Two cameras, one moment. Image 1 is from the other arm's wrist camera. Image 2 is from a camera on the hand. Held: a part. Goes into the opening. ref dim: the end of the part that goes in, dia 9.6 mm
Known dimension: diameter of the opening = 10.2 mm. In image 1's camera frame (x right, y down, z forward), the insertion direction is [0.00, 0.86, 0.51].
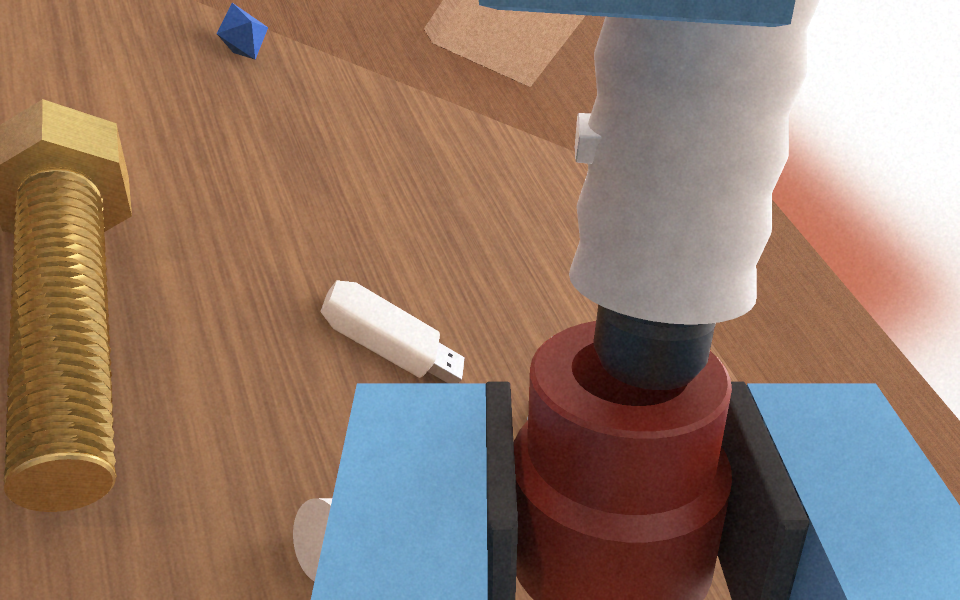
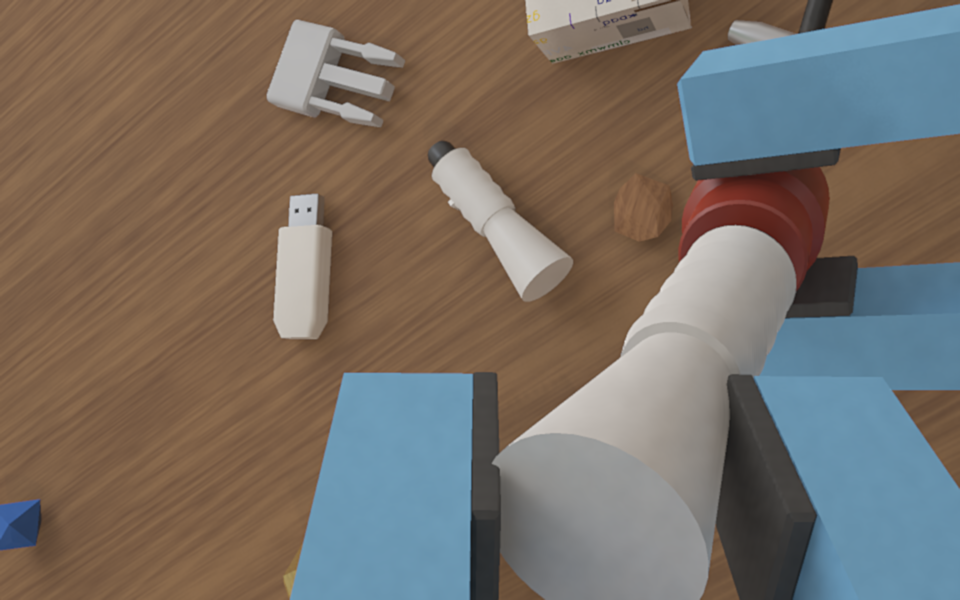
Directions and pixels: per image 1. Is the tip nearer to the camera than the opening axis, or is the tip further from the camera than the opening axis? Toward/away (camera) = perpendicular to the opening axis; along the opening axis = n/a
Nearer
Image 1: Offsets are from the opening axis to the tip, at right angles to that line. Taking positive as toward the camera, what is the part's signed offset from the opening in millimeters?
+1.5 mm
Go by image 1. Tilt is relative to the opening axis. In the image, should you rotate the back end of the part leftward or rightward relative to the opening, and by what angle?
Leftward, 2°
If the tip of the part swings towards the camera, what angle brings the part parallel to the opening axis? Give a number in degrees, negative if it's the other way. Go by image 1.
-5
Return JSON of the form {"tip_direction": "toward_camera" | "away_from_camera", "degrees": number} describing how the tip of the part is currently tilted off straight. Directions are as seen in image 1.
{"tip_direction": "toward_camera", "degrees": 5}
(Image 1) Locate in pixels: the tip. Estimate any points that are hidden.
(647, 364)
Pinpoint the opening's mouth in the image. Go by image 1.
(629, 370)
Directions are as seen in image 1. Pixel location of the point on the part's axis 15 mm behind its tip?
(675, 197)
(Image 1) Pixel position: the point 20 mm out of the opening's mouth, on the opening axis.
(653, 155)
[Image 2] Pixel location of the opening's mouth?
(740, 259)
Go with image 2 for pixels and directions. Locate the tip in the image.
(751, 257)
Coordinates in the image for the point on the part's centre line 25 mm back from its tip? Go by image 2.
(702, 340)
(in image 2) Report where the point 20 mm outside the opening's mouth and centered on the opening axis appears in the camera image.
(716, 330)
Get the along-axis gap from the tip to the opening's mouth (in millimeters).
1.8 mm
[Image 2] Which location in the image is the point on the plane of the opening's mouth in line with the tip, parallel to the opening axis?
(753, 251)
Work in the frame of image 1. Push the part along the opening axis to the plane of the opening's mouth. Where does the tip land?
(645, 382)
